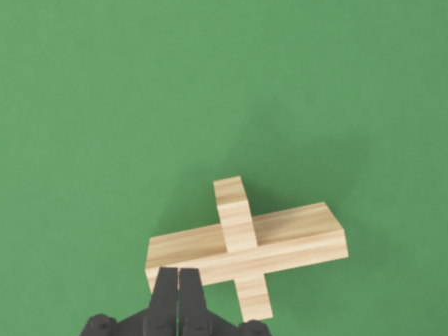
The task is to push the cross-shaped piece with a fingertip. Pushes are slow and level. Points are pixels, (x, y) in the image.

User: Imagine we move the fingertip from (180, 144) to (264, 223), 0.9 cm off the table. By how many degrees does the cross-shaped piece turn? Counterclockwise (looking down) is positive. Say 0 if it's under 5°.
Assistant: -44
